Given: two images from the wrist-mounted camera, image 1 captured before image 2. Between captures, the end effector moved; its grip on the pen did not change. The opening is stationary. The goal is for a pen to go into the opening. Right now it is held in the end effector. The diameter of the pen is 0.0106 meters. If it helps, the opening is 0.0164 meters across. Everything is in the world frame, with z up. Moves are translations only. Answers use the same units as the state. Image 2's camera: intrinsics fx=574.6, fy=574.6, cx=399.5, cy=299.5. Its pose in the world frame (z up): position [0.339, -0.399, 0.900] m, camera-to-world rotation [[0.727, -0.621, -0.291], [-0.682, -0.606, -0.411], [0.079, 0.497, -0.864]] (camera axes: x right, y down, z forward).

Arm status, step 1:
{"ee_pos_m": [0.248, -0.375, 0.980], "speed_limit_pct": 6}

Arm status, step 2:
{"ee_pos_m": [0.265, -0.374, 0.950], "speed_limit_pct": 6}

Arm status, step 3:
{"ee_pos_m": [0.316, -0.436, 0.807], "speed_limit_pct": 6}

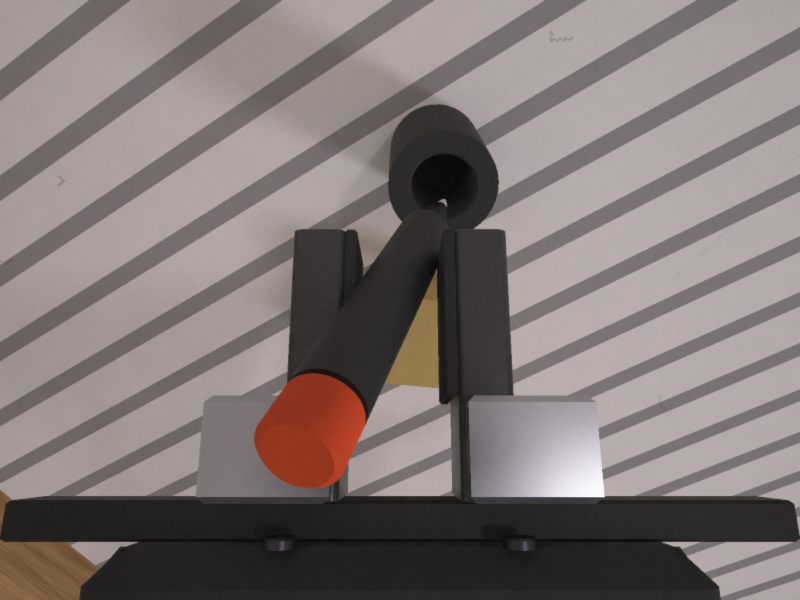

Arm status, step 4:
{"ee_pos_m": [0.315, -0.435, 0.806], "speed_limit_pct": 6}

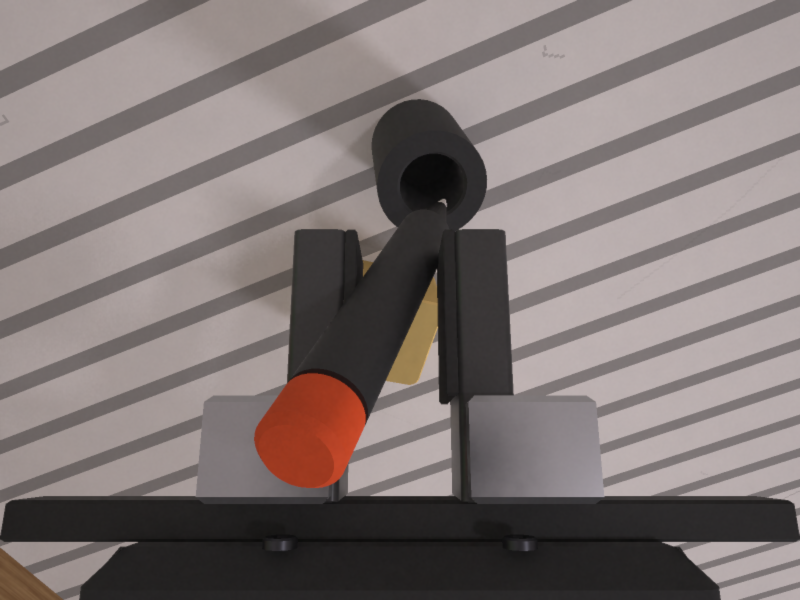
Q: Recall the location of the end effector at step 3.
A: [0.316, -0.436, 0.807]
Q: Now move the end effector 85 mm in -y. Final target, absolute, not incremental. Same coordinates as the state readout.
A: [0.315, -0.520, 0.806]
